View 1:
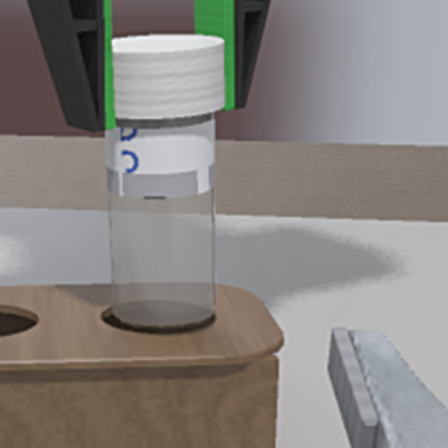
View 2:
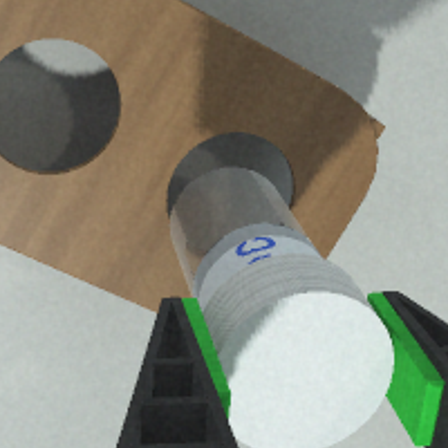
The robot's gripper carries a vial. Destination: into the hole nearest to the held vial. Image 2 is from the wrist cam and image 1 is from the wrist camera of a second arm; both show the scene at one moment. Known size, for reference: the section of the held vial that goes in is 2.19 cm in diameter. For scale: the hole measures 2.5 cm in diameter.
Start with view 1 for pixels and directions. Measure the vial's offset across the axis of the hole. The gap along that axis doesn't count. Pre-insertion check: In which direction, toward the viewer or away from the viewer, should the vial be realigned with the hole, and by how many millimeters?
Away from the viewer, 4.0 mm

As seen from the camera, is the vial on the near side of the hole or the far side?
near

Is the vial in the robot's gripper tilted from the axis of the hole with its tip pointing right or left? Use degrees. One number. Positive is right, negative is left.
2.3

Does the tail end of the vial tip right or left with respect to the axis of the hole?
left

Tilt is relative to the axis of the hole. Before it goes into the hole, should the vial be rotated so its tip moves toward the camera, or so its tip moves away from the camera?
It should be rotated so its tip moves toward the camera.
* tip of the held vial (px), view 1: [164, 313]
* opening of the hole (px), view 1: [158, 316]
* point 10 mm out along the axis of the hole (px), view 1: [158, 271]
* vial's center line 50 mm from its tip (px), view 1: [157, 74]
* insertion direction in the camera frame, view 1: [0.01, 0.95, 0.32]
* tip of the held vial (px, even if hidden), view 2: [226, 220]
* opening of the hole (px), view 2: [231, 196]
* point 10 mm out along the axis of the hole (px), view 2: [245, 216]
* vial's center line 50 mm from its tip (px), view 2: [293, 355]
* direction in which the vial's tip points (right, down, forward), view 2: [-0.05, -0.39, 0.92]
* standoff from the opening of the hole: 1.9 mm
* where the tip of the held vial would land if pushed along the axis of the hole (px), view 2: [224, 216]
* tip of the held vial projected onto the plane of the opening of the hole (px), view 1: [164, 322]

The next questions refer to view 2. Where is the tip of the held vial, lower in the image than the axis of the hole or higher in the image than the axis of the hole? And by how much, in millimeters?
lower, 4.1 mm

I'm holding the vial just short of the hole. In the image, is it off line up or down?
down

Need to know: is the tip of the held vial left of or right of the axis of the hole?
left

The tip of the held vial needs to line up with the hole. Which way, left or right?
right
